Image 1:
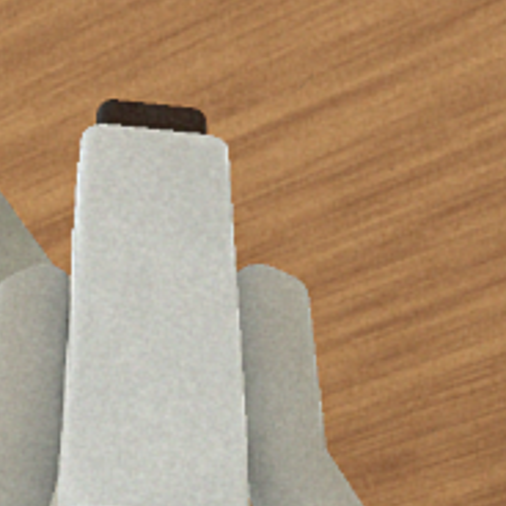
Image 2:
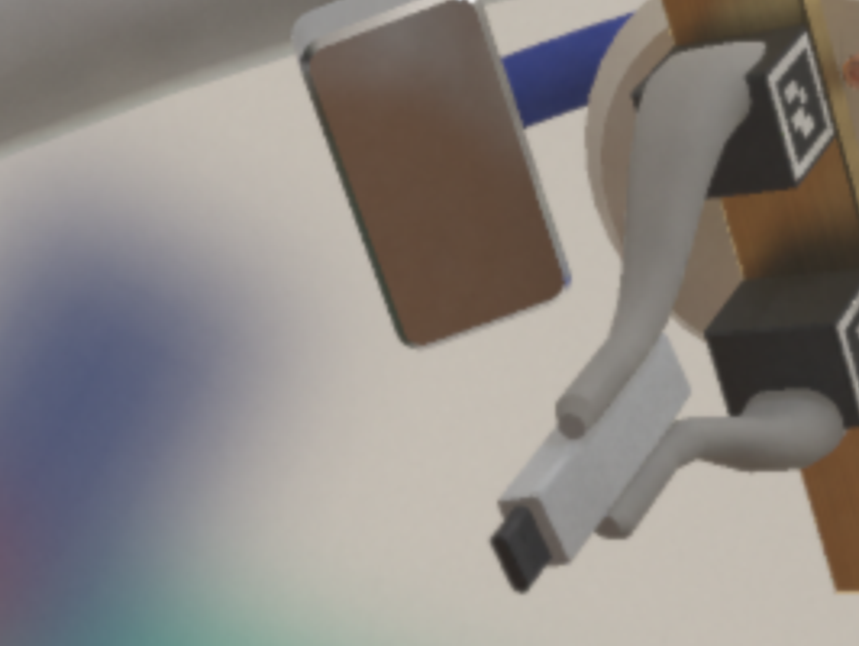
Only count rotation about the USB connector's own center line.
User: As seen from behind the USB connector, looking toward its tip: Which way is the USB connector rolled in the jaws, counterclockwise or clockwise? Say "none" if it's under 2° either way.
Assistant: clockwise
